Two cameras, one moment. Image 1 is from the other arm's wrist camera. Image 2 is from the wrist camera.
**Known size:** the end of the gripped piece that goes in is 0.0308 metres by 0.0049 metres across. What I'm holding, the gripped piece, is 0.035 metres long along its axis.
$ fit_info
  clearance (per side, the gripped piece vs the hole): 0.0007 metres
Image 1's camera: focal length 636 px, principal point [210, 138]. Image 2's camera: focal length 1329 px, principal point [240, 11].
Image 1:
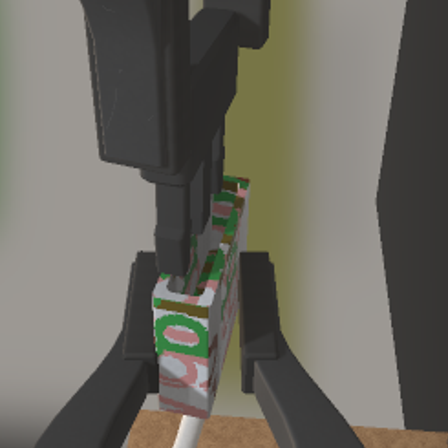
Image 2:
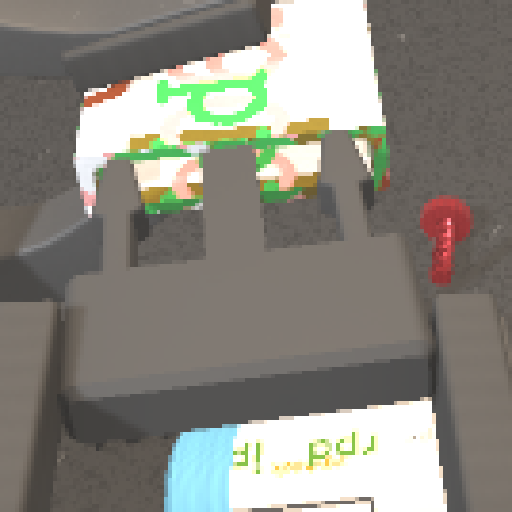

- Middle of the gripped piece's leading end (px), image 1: [193, 225]
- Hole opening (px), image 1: [206, 230]
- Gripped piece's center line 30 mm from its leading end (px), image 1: [194, 68]
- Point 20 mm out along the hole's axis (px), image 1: [207, 135]
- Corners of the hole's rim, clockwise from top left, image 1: [210, 178], [240, 182], [202, 297], [164, 291]
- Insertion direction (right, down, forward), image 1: [-0.01, 0.85, 0.52]
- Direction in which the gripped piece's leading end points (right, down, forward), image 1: [-0.02, 0.88, 0.48]
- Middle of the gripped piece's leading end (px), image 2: [229, 161]
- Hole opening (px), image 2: [233, 173]
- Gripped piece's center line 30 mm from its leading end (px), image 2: [247, 360]
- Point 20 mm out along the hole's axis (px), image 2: [234, 298]
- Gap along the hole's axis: 0.9 mm
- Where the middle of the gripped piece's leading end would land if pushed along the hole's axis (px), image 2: [229, 156]
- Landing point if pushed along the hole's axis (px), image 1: [193, 229]
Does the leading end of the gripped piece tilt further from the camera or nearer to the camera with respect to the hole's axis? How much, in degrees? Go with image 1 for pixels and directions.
Nearer, 3°
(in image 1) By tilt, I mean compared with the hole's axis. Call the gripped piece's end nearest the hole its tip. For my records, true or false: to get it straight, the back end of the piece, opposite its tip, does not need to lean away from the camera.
True
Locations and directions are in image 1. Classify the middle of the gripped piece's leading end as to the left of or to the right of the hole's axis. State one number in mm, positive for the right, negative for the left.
-2.5
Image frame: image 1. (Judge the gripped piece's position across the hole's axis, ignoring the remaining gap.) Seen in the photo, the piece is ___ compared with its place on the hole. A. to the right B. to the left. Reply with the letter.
B
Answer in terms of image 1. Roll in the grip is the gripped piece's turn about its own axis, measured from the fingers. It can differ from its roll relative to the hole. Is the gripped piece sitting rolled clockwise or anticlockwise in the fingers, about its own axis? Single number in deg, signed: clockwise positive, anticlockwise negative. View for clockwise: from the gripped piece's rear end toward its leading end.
-5
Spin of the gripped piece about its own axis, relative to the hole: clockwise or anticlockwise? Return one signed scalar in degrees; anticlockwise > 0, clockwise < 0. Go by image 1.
0
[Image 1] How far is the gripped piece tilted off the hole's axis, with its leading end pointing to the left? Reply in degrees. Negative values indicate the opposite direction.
1
